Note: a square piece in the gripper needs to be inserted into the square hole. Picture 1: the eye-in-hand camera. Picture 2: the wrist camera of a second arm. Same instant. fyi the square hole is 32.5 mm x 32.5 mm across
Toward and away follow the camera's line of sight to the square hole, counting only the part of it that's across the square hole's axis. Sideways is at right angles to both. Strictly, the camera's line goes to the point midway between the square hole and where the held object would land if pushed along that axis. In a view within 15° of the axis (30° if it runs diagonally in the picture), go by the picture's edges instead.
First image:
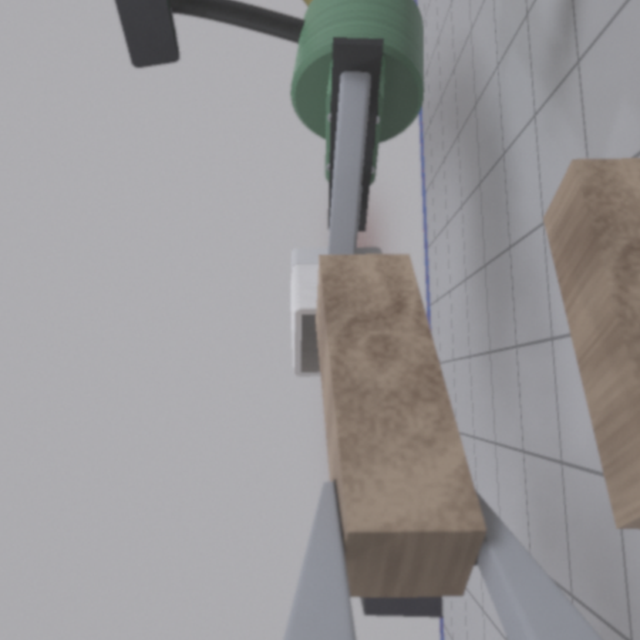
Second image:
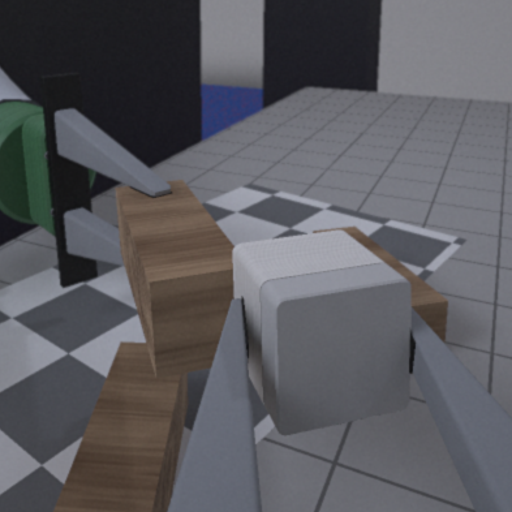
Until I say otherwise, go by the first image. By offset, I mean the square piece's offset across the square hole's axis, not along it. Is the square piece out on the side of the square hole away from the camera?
No

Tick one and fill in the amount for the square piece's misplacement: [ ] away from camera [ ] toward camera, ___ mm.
Toward camera, 28 mm

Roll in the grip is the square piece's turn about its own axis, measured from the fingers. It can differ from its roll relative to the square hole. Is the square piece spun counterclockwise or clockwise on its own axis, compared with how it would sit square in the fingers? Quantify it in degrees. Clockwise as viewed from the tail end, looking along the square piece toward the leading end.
0.0 degrees

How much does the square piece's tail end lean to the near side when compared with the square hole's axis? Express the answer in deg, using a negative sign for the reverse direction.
+0.3

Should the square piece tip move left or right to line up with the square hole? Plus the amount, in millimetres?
10 mm left

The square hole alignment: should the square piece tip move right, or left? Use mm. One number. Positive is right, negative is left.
-10
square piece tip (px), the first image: (360, 288)
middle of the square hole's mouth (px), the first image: (342, 343)
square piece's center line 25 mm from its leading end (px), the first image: (369, 337)
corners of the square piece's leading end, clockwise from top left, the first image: (318, 254), (409, 253), (399, 319), (315, 320)
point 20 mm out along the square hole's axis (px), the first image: (347, 383)
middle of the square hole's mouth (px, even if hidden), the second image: (291, 292)
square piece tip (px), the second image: (203, 322)
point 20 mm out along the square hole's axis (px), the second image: (270, 267)
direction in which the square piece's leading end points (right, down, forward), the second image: [0.24, 0.14, -0.96]
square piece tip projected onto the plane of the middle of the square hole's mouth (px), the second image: (203, 322)
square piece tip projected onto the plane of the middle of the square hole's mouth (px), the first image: (360, 287)

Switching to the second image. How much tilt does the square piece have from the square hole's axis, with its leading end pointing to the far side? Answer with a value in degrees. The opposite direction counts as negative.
-0.1

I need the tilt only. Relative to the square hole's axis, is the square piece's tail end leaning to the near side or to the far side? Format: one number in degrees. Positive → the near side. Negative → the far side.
-0.1

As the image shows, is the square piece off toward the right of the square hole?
No

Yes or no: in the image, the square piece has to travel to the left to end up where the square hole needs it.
No
